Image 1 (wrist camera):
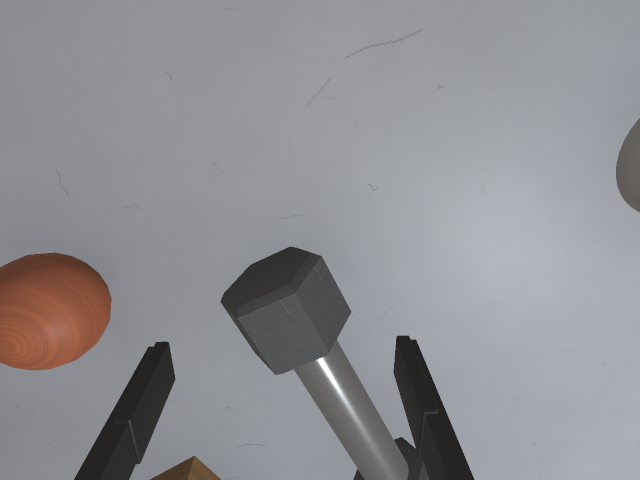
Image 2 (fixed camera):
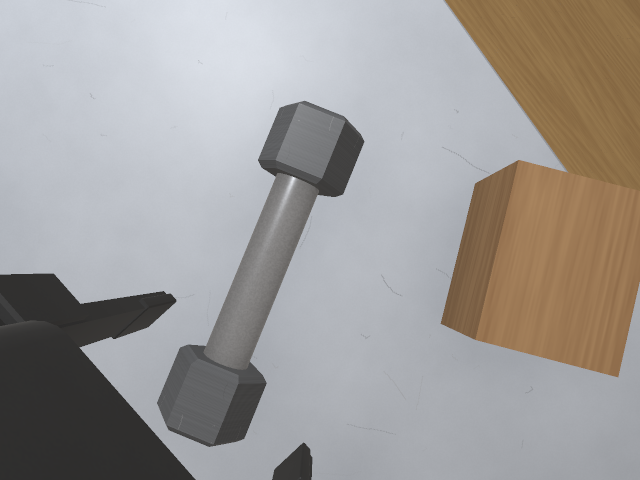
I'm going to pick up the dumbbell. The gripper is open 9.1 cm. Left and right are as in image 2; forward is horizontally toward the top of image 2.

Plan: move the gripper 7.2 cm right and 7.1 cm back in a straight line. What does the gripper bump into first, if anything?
The dumbbell
